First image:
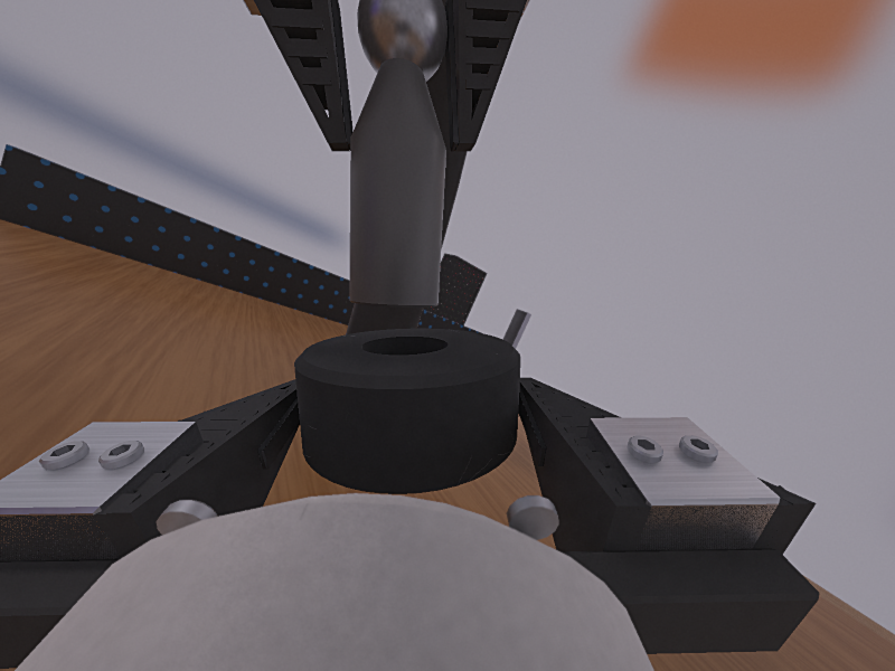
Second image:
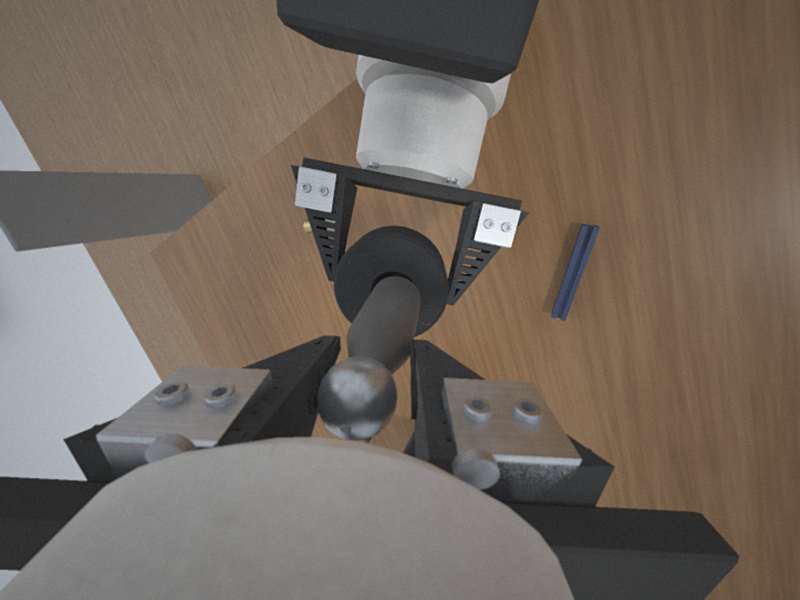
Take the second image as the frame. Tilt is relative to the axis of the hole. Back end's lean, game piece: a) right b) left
b

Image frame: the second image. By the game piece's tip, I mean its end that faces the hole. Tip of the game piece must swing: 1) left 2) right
1

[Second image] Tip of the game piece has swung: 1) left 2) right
2

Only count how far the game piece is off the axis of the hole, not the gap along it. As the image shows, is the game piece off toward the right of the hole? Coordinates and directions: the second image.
Yes

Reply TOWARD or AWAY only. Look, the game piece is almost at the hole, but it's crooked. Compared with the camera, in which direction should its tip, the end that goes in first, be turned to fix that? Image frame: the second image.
AWAY

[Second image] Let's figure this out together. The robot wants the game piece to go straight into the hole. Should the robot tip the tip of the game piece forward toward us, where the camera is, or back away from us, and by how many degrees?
Back away from us, 1.6 degrees.

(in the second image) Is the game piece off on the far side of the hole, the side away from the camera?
No

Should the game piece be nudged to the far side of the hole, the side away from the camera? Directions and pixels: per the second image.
Yes

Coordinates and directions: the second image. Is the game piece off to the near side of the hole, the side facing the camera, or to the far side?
near
